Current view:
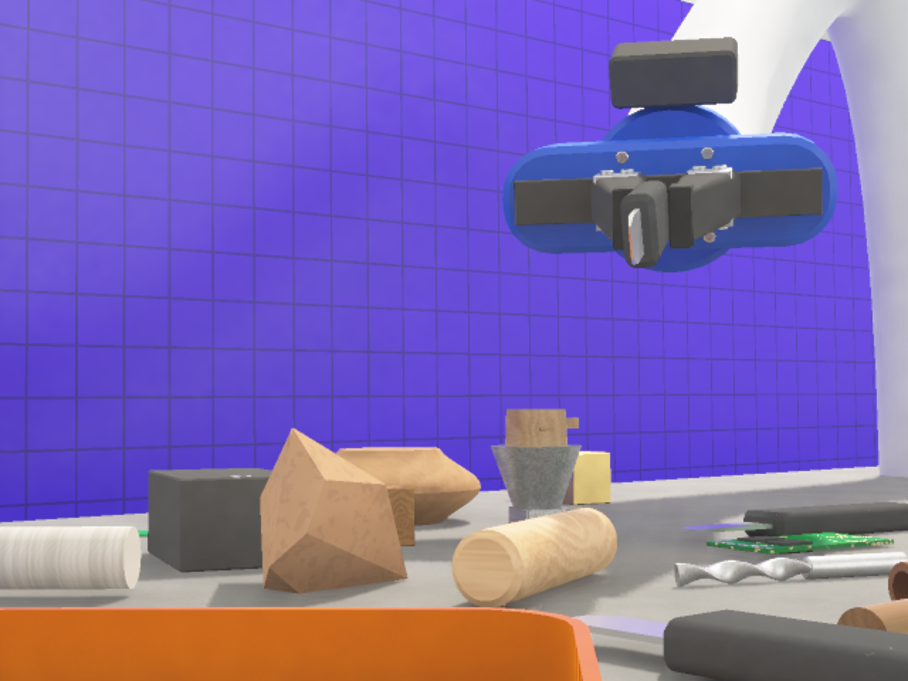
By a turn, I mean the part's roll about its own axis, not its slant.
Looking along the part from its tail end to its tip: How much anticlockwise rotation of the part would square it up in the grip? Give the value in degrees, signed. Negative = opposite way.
+3
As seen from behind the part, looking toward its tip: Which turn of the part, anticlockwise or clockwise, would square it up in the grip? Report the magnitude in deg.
Anticlockwise, 3 degrees
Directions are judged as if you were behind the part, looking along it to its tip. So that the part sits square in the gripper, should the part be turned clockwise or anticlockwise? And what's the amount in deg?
Anticlockwise, 3 degrees
